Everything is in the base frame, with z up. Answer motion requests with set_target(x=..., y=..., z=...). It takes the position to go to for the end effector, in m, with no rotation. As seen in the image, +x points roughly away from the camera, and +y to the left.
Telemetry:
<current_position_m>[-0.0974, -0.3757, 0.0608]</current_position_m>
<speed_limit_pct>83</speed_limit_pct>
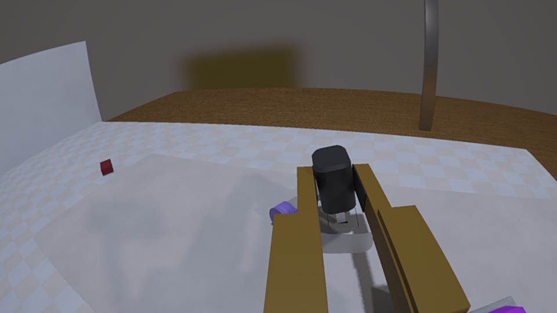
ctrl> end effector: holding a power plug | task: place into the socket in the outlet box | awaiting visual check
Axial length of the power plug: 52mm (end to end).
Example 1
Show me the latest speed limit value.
83%
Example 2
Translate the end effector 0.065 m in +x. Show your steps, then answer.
Now at [-0.0974, -0.3757, 0.0608]
Move by [0.0650, 0.0000, 0.0000]
x: -0.0974 + 0.0650 = -0.0324
y: -0.3757 + 0.0000 = -0.3757
z: 0.0608 + 0.0000 = 0.0608
=> set_target(x=-0.0324, y=-0.3757, z=0.0608)
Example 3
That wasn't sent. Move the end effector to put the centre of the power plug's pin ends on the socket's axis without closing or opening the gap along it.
set_target(x=-0.0935, y=-0.3778, z=0.0608)
